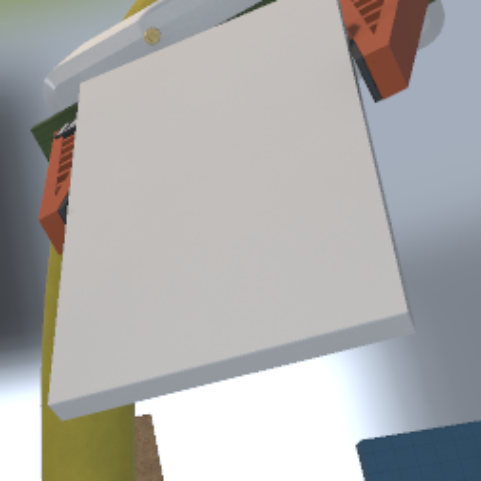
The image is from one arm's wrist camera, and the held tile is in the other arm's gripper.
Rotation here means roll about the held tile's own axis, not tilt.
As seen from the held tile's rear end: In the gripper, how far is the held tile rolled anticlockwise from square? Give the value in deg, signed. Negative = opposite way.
3.4
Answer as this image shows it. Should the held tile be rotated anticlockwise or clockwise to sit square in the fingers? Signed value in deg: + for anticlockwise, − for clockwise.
3.4
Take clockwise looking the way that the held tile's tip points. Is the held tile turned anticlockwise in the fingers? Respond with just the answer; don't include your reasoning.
Yes
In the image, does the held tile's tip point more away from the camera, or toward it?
Toward
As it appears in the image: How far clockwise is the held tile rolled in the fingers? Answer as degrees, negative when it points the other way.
3.4
